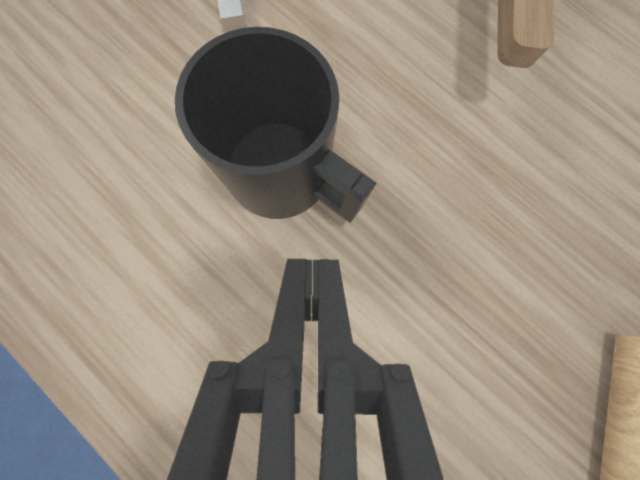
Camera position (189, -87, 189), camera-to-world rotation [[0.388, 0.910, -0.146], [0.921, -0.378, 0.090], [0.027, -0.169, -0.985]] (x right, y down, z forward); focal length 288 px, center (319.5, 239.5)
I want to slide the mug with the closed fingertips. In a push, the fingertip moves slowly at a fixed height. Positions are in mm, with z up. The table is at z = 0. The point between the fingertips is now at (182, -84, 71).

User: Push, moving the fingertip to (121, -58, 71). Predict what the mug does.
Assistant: It slides, and turns counterclockwise by about 20° (seen from above).

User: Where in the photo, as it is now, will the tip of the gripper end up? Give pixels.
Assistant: (314, 120)

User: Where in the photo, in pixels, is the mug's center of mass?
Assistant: (280, 152)

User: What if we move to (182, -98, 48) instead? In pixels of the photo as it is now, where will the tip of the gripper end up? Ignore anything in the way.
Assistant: (286, 285)

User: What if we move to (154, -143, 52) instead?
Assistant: (174, 266)
